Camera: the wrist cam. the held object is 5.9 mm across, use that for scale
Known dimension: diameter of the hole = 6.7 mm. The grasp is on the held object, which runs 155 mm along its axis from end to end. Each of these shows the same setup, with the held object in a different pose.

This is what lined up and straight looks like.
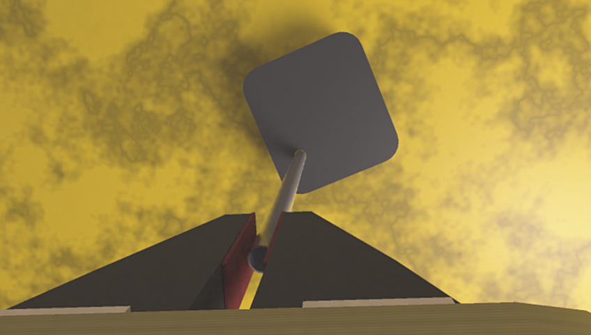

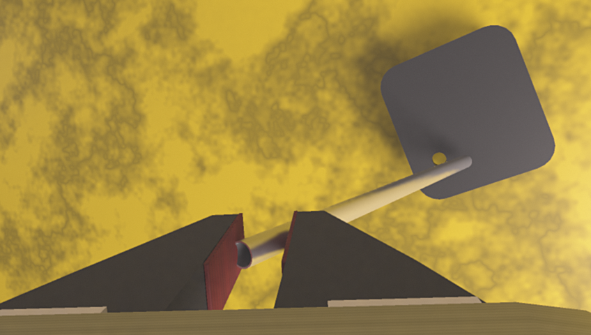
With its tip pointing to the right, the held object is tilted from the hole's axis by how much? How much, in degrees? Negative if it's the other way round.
+18

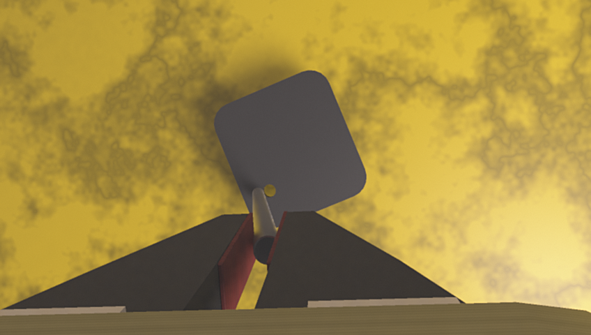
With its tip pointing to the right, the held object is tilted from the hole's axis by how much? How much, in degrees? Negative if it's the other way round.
-9
